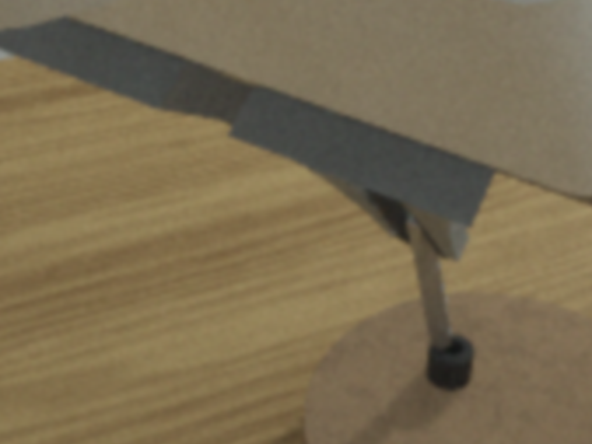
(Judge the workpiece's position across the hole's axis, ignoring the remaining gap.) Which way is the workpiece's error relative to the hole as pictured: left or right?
Left
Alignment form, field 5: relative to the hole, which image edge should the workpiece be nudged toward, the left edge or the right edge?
Right edge
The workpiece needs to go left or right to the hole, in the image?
Right
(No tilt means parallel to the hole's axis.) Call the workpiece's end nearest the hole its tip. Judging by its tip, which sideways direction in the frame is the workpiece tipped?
Right
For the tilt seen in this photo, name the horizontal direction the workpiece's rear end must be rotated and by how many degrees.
Right, 8°
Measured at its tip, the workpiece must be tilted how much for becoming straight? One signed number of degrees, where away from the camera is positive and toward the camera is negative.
-26°
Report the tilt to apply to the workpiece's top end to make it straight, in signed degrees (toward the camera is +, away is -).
-26°
